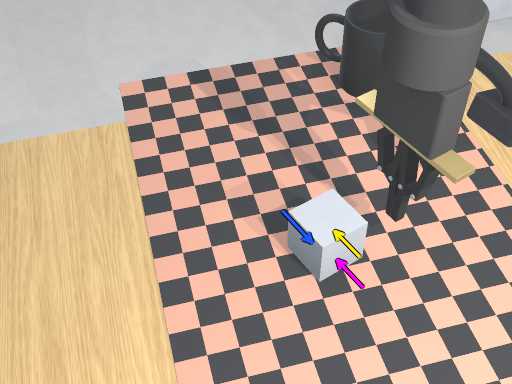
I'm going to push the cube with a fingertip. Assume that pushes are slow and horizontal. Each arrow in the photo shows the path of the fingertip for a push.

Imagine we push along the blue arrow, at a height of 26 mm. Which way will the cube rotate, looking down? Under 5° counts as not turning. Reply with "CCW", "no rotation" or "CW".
CCW
